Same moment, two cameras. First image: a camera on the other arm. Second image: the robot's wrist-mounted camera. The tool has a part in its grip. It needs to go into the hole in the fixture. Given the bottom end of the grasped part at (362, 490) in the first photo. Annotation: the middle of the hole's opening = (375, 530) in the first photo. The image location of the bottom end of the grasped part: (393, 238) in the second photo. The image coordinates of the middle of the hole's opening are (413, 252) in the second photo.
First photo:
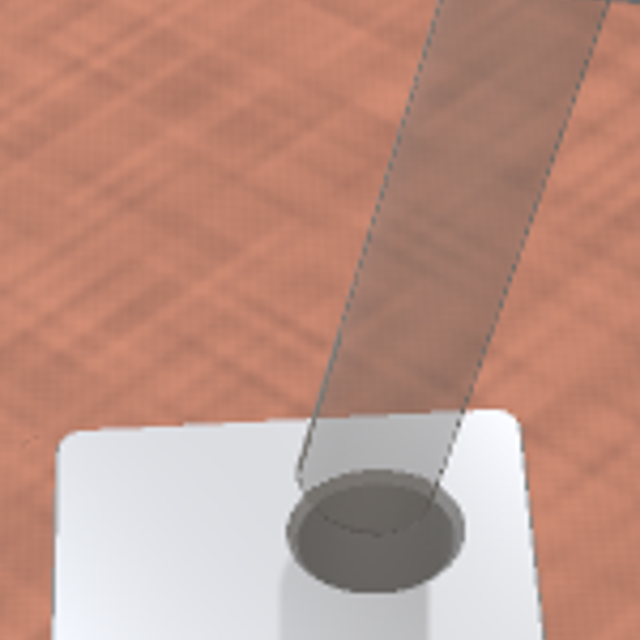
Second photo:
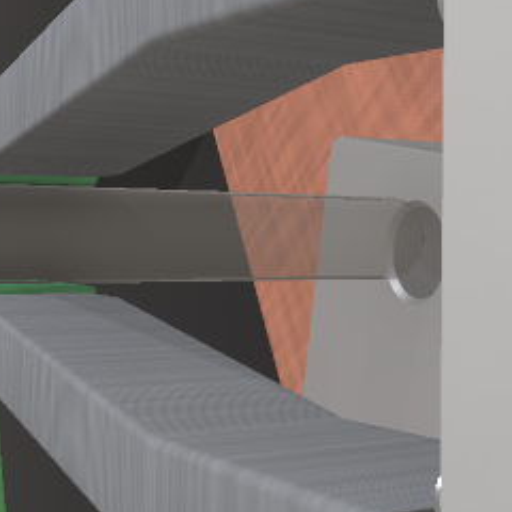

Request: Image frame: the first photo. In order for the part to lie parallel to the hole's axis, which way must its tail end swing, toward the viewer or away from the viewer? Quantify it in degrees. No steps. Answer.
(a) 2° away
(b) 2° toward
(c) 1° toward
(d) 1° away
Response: b
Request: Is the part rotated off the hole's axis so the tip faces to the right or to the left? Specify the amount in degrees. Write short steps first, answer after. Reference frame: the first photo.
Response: Tip at (362, 490)
50 mm back along its center line: (488, 109)
If it were straight, that would be at (357, 109)
The difference has a component of 130.9 px to the right
At about 10.19 px/mm, that's 130.9 / 10.19 = 12.8 mm
Its tail end leans asin(12.8 / 50) = 15° that way, so its tip points to the left
Answer: 15° left
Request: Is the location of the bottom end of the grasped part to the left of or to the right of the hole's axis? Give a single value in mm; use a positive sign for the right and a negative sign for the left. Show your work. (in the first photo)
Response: Tip at (362, 490), hole at (375, 530)
Gap along the axis ≈ 3.8 mm
Pushed straight in, it lands at (362, 516)
Its miss has a component of 12.9 px to the left
Scale that way ≈ 8.9 px/mm
Offset = 12.9 / 8.9 = 1.4 mm
Answer: -1.4
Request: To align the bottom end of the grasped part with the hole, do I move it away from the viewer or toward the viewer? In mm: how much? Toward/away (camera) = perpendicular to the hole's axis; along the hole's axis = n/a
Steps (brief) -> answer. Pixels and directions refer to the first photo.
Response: The first photo: tip at (362, 490), hole at (375, 530)
The second photo: tip at (393, 238), hole at (413, 252)
Let g be the gap along the axis, d the offset away from the first photo's camera, and s the offset to the right in the first photo
s ≈ -1.4 mm
In the first photo it looks 4.4 mm out along the axis: 0.73 g + 0.69 d = 4.4
In the second photo it looks -2.7 mm across the axis (down is positive): -0.98 d + 0.21 s = -2.7
Solving: g = 3.7 mm, d = 2.5 mm
Answer: 2.5 mm toward
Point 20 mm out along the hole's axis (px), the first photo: (374, 392)
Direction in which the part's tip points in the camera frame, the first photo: [-0.20, 0.60, 0.77]
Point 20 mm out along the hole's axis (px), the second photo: (318, 249)
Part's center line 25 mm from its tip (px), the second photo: (293, 237)
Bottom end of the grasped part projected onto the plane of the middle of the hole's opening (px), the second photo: (411, 238)
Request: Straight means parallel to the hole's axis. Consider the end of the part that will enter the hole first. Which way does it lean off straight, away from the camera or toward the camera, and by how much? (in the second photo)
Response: Away from the camera, 15°
